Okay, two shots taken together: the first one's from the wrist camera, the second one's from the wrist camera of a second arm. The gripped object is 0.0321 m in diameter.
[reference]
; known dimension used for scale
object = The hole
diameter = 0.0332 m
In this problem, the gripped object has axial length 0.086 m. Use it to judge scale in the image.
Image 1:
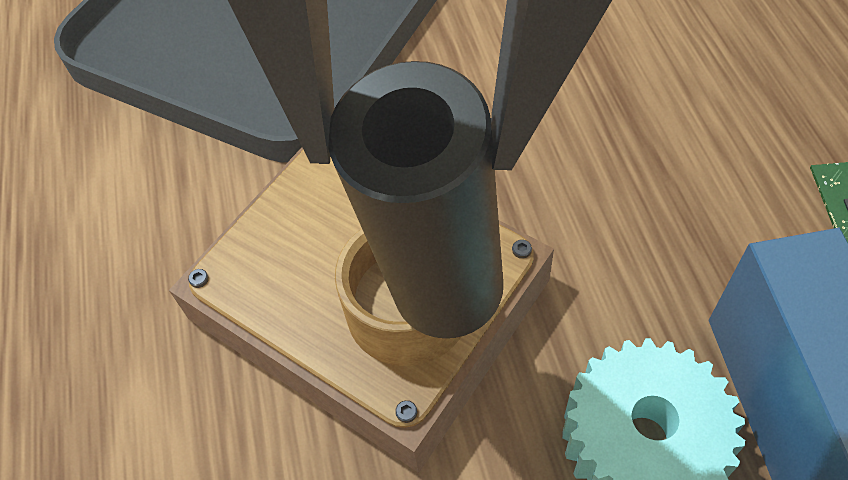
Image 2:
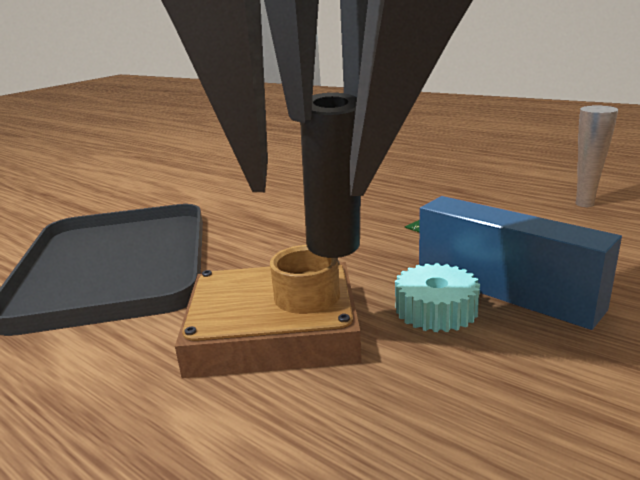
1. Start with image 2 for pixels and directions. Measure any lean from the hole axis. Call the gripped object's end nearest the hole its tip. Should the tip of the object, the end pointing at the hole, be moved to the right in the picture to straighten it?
Yes
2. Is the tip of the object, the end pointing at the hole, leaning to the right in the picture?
No
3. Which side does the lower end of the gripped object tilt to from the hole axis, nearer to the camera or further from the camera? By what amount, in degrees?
further, 8.3°
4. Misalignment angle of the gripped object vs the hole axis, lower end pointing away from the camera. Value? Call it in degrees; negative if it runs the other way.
8.3
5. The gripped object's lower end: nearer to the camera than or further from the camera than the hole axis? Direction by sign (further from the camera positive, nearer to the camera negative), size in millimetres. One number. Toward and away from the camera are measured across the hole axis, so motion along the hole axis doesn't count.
-1
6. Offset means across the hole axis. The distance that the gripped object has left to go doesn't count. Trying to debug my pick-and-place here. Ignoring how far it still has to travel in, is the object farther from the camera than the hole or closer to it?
Closer
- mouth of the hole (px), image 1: (401, 270)
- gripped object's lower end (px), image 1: (447, 284)
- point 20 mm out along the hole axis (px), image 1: (395, 235)
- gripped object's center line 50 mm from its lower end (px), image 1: (428, 208)
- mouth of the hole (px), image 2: (303, 259)
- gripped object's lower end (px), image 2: (333, 242)
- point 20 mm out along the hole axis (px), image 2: (301, 229)
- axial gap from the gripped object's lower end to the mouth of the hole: 10 mm
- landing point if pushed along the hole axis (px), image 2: (334, 257)
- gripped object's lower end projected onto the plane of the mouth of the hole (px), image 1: (448, 301)
